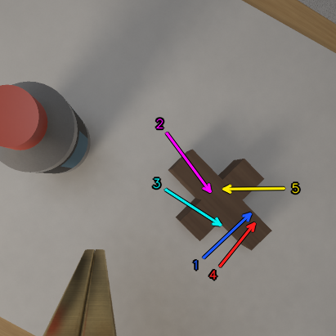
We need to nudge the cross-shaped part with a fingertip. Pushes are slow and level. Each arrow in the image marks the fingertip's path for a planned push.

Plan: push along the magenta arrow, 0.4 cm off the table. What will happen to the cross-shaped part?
It slides along with almost no turn.
